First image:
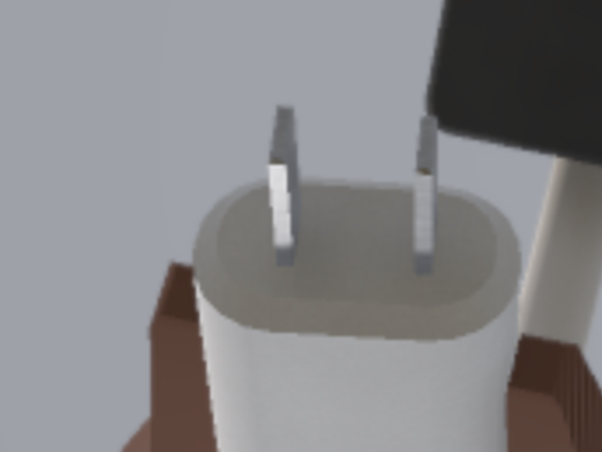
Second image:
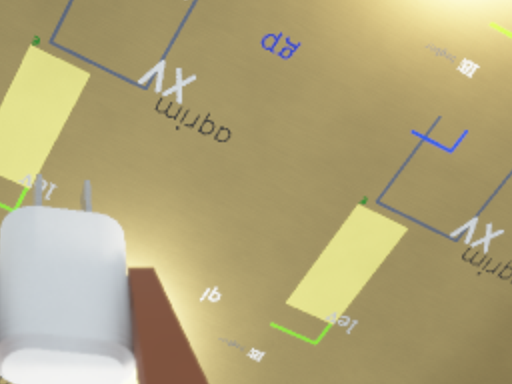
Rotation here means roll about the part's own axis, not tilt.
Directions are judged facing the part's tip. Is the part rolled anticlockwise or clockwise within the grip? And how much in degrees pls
anticlockwise, 10°
